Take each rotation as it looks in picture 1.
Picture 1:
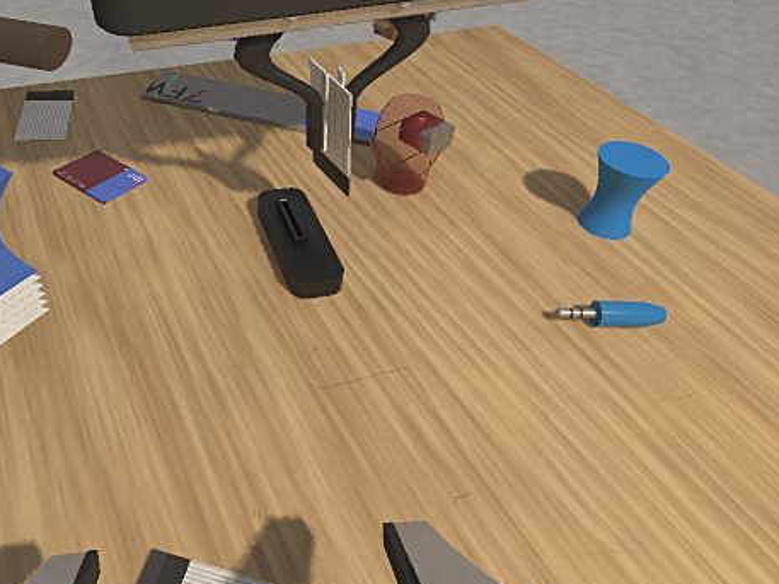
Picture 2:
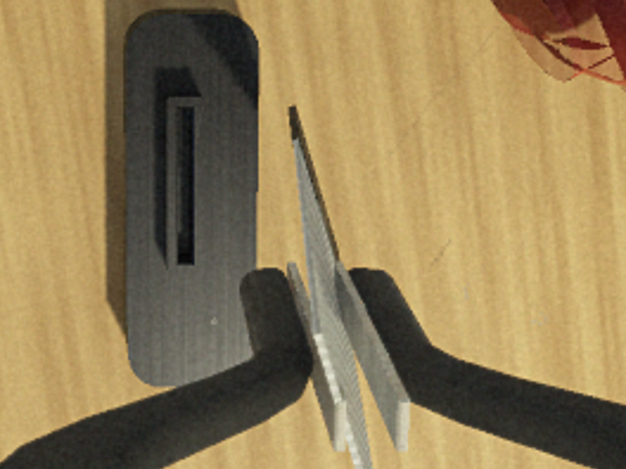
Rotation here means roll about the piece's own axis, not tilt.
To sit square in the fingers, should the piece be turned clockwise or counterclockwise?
clockwise
